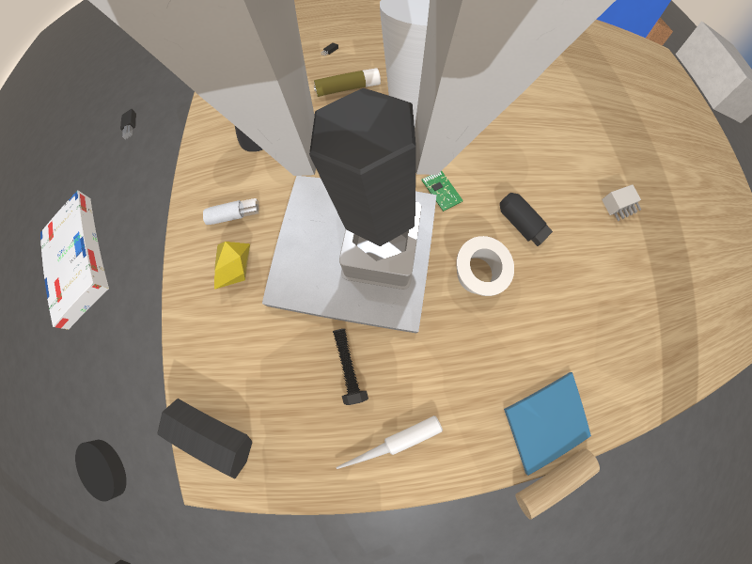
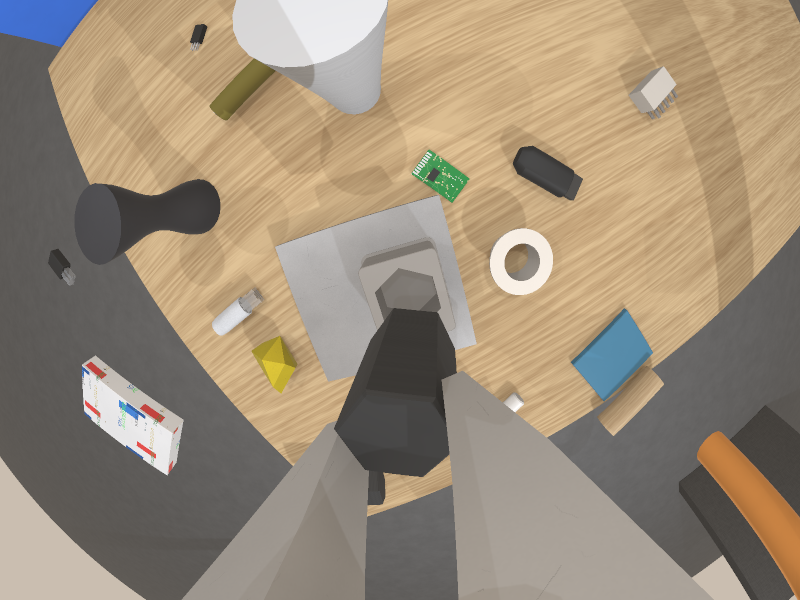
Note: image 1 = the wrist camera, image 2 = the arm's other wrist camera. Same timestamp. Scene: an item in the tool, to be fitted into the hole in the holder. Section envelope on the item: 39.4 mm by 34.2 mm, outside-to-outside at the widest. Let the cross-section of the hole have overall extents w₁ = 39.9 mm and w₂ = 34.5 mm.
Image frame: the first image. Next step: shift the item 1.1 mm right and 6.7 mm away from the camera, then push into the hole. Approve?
No. Swing the item's back end 6 degrees right, pivoting on its tip. Turn it 10 degrees clockwise, as seen from its back end. Then make that move, and push it straight in.
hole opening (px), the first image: (381, 231)
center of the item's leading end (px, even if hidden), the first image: (380, 211)
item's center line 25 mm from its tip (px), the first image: (374, 185)
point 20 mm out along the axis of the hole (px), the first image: (382, 219)
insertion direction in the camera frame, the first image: [0.00, 0.23, 0.97]
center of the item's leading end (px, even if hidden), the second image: (412, 343)
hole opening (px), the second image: (408, 300)
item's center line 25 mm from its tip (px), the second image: (408, 371)
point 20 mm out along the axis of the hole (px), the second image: (408, 312)
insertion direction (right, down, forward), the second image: [0.01, -0.31, 0.95]
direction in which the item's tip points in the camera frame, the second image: [0.11, -0.34, 0.93]
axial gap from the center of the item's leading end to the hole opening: 44.5 mm
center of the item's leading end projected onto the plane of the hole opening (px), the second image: (411, 310)
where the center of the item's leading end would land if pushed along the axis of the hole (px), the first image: (379, 241)
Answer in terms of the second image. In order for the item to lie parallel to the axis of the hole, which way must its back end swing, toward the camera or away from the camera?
toward
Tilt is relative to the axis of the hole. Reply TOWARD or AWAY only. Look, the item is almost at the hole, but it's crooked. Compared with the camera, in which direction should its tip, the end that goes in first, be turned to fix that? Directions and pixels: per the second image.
AWAY
